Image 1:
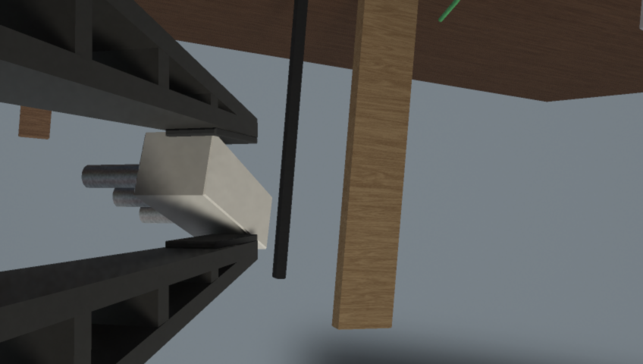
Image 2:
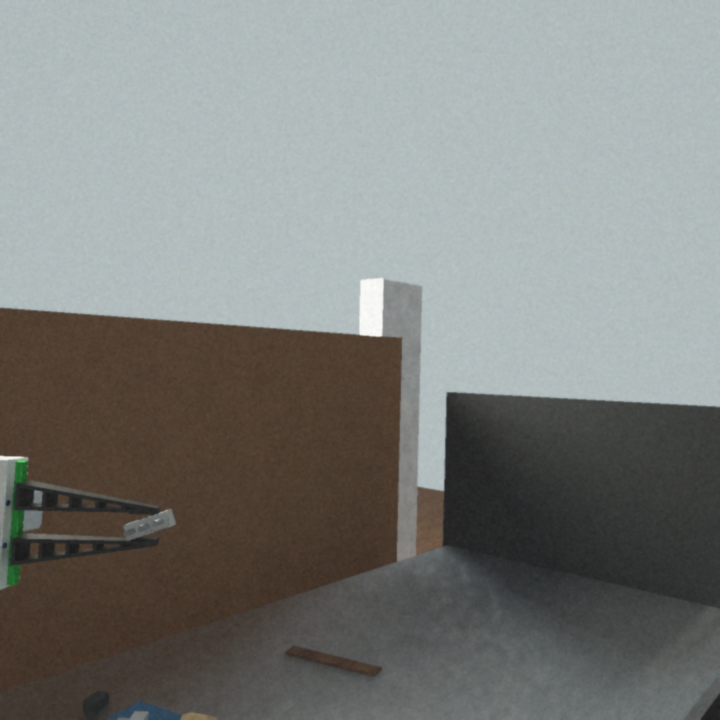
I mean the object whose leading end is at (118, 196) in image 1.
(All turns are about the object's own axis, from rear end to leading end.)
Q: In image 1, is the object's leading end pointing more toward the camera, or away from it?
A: Away
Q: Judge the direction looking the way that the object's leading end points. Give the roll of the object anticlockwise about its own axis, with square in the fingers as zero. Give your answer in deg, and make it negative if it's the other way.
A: -20
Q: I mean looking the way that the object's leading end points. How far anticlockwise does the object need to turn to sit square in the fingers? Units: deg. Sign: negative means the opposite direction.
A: 20
